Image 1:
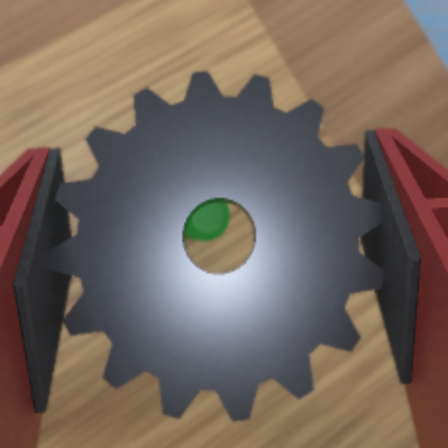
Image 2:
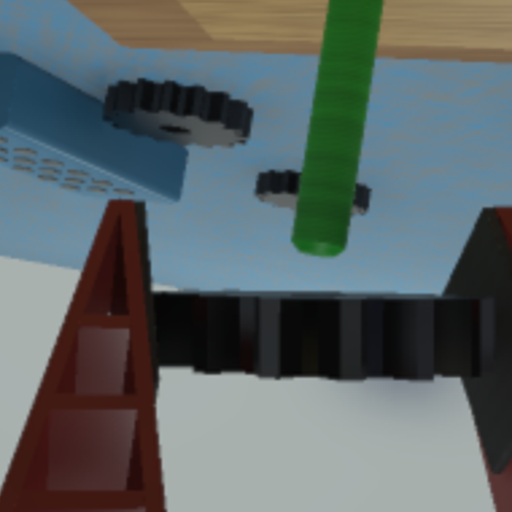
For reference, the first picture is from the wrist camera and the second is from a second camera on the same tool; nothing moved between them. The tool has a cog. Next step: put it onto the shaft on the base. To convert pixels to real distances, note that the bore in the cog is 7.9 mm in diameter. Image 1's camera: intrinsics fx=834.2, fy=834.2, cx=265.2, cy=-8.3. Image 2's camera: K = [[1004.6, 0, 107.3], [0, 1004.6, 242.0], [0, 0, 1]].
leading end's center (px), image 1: [219, 237]
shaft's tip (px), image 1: [207, 215]
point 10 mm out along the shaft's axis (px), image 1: [221, 214]
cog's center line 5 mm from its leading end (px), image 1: [219, 236]
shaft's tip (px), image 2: [316, 254]
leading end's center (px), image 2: [311, 294]
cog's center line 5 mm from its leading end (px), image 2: [311, 341]
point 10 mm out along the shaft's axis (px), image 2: [302, 346]
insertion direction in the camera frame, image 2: [0.17, -0.98, 0.09]
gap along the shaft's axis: 4.5 mm
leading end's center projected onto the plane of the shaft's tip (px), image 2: [318, 251]
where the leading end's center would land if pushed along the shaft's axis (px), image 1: [213, 237]
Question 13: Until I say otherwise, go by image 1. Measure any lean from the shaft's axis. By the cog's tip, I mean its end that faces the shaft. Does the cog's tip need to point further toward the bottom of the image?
No
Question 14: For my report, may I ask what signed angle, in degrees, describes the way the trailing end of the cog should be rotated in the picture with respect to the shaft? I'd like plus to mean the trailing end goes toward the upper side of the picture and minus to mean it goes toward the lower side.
-2.3°
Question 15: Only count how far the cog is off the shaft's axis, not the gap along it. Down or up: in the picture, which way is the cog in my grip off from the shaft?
down
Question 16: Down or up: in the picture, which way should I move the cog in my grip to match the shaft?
up
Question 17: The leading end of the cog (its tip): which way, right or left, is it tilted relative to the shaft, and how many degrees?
Right, 9.4°
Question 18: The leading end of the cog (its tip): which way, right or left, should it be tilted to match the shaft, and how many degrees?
Left, 9.4°
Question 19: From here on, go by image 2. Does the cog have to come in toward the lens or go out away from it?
out
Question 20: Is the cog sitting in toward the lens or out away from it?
in
